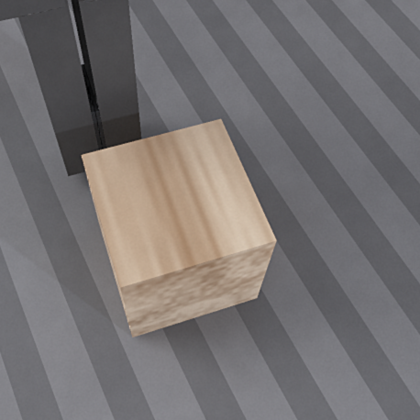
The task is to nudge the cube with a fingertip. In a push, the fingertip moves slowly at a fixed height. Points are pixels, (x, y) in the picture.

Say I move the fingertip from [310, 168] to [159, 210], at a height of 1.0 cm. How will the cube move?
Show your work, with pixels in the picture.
In the picture, it goes mostly left.
The center of mass is at [175, 231]. Projected to the push's height, it's at [175, 247].
The push's line passes above the center of mass.
Pushing left, above the center of mass, turns it counterclockwise.
Answer: It slides, and turns counterclockwise by about 25° (seen from above).
